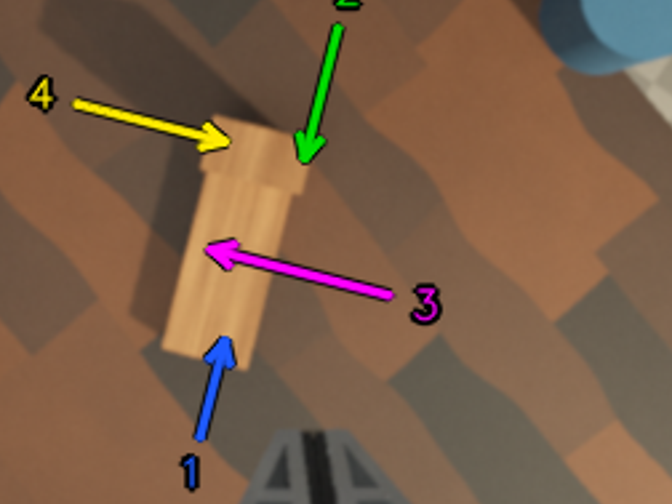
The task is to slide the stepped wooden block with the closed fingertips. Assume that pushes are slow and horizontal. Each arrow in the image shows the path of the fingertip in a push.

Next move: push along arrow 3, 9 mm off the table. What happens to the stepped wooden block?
It slides, and turns clockwise by about 40° (seen from above).

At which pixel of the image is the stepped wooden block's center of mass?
(241, 212)

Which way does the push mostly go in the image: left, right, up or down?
left

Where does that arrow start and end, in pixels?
From (388, 295) to (211, 249)
